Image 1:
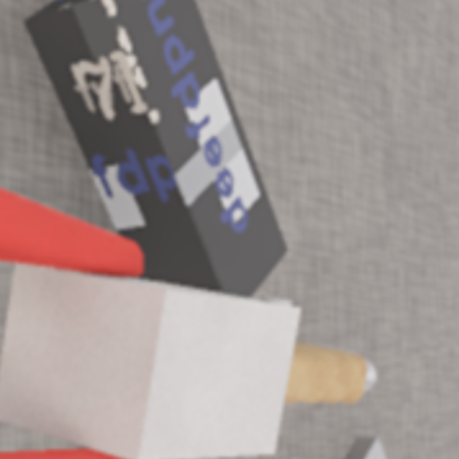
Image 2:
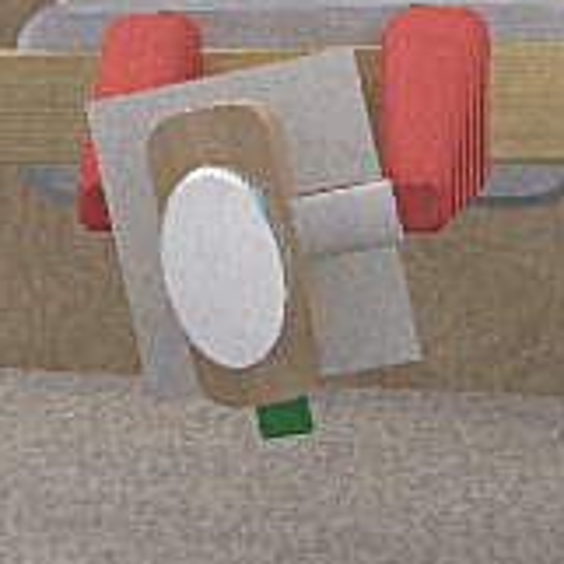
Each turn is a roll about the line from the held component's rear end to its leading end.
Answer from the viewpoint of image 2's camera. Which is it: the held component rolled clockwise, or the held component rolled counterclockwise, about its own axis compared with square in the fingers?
counterclockwise
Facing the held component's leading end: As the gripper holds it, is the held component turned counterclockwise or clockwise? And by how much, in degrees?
counterclockwise, 12°
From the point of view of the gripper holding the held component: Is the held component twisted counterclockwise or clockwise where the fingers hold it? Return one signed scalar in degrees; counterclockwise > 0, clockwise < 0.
-12
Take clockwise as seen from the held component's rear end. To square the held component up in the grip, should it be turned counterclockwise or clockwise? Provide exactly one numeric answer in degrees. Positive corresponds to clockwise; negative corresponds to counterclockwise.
-12
